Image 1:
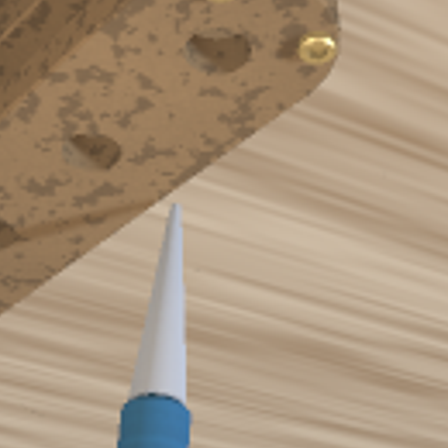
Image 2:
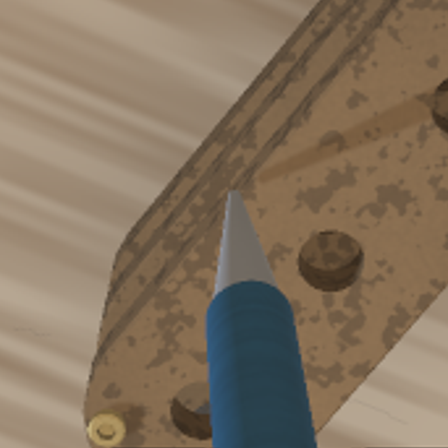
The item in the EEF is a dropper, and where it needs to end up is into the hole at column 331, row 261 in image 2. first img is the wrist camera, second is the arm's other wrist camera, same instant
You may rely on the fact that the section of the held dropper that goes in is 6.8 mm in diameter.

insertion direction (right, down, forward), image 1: [0.03, -0.84, 0.55]
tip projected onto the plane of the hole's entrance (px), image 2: (234, 190)
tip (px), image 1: (175, 207)
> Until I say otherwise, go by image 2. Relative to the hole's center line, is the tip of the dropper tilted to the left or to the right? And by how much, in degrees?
4° left
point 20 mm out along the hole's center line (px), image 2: (339, 349)
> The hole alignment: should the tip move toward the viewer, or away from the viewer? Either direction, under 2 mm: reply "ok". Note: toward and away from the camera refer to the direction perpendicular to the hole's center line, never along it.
away
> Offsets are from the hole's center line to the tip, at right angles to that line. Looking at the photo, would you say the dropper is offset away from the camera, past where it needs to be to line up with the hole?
No
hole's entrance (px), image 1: (91, 152)
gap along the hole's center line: 1.7 mm
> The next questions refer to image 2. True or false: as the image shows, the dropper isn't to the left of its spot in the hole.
False
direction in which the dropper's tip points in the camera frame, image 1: [0.09, -0.83, 0.54]
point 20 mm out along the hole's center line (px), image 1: (82, 291)
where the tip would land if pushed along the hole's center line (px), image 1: (175, 196)
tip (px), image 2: (234, 195)
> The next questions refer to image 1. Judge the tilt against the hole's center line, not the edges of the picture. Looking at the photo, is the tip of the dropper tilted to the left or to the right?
To the right.
